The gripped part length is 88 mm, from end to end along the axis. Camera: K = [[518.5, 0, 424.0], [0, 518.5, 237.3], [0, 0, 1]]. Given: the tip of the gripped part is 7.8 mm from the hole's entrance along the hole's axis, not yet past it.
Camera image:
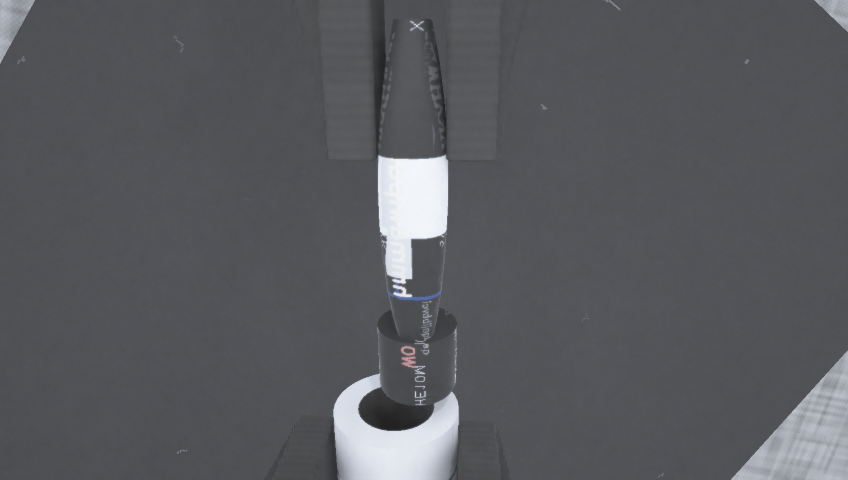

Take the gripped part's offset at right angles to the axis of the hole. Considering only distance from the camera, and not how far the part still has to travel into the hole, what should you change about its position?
Move it farther from the camera

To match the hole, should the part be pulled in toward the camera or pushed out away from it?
Pushed out

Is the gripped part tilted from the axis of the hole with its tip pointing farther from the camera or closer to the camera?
farther

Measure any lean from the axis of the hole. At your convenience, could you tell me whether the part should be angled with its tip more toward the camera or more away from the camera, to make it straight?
Toward
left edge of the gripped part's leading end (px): (381, 383)
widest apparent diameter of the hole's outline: 76 px
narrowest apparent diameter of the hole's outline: 47 px
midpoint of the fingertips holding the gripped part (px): (414, 151)
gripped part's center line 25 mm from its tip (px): (416, 296)
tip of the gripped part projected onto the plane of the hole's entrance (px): (418, 407)
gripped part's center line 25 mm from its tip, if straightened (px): (417, 294)
